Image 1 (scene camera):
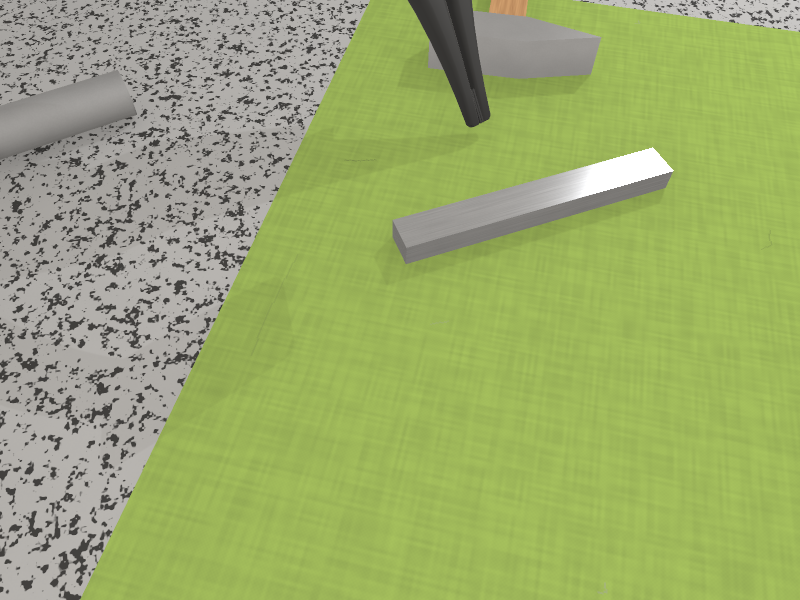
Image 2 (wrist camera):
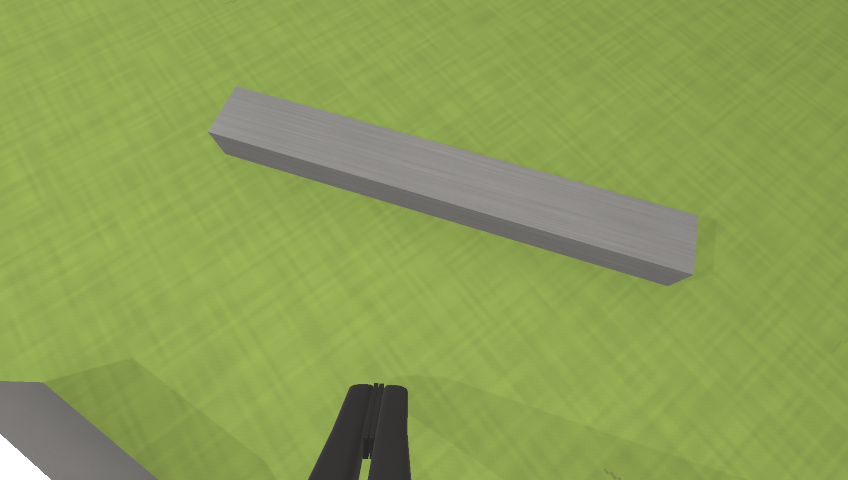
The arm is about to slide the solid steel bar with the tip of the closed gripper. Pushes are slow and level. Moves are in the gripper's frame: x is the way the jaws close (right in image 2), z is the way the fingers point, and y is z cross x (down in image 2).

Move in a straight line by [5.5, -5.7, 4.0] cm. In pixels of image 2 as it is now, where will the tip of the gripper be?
[559, 175]

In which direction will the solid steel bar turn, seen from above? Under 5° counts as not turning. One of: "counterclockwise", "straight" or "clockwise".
counterclockwise
